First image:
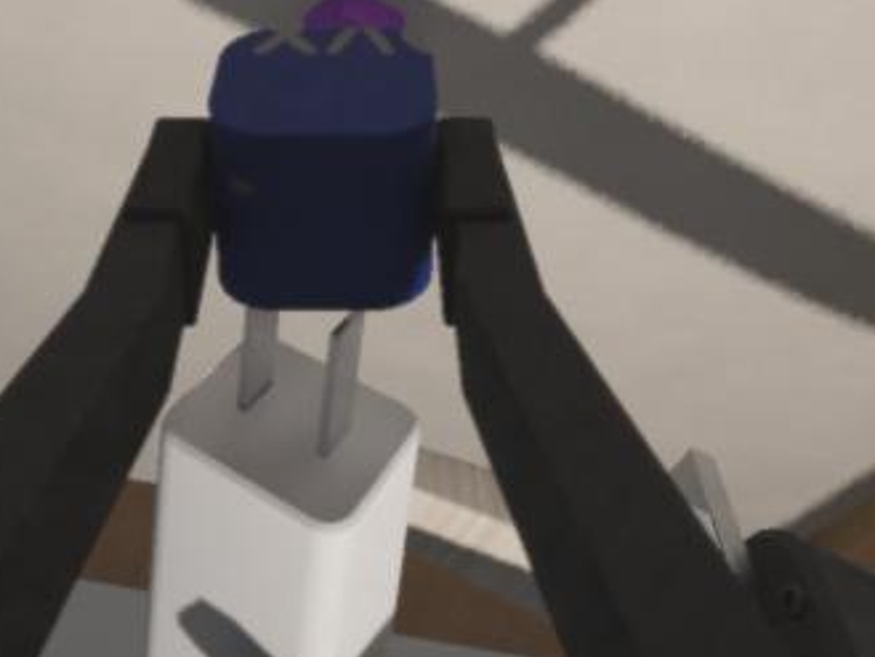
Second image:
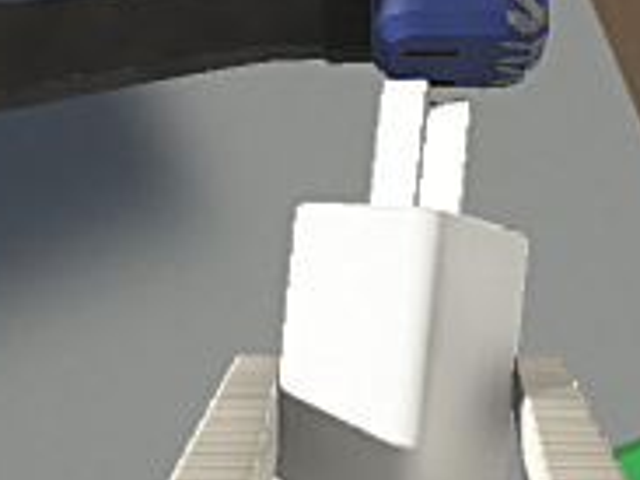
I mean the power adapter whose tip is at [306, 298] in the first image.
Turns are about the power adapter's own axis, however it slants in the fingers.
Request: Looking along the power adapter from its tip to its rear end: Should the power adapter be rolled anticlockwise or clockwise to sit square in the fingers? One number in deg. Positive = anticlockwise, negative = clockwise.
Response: +31

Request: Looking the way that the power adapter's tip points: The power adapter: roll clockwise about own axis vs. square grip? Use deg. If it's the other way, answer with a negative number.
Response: -31

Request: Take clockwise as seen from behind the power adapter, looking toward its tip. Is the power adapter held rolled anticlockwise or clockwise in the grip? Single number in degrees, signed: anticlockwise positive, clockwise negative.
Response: +31

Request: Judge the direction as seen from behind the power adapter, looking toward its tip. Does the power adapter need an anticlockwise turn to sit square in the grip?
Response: no
